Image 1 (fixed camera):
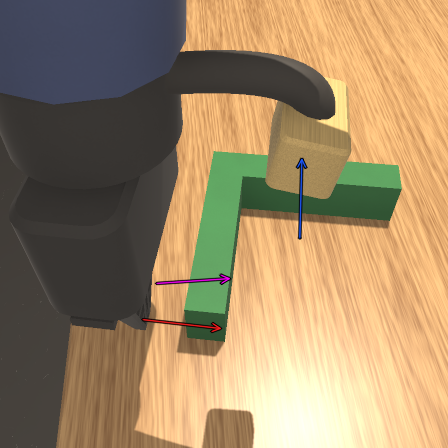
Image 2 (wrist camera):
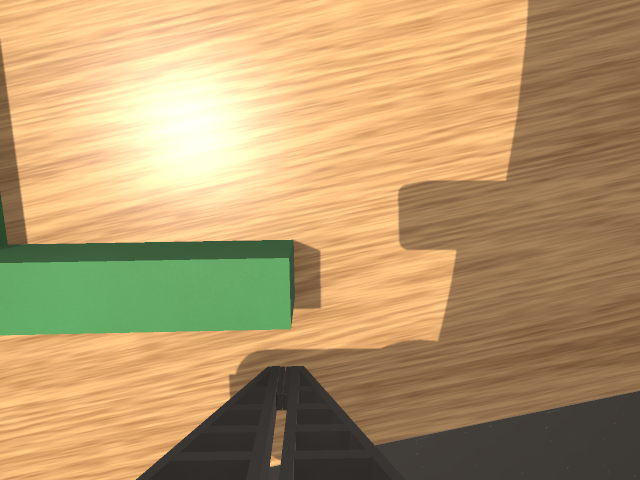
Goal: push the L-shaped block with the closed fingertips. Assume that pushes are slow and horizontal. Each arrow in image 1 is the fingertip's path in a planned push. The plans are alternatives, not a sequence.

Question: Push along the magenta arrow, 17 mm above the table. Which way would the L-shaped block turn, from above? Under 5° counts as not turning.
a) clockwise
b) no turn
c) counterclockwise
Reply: c

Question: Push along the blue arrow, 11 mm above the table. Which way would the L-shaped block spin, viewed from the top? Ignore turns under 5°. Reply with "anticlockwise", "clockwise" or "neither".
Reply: anticlockwise
